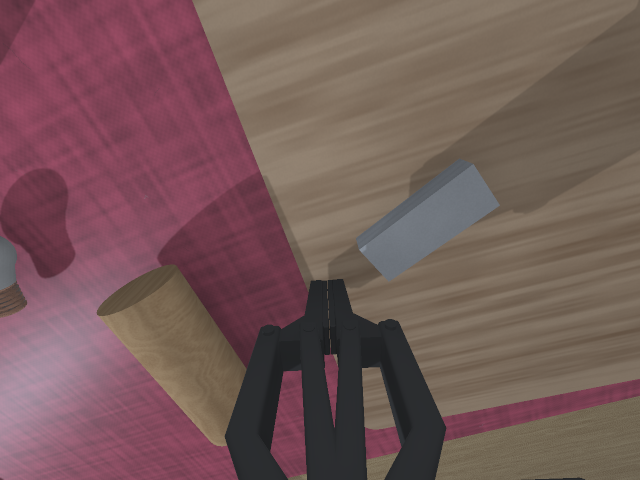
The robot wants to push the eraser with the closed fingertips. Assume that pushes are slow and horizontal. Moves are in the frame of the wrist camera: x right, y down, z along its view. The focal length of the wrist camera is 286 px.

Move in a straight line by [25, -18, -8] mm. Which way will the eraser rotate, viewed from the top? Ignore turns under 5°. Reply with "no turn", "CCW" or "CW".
no turn
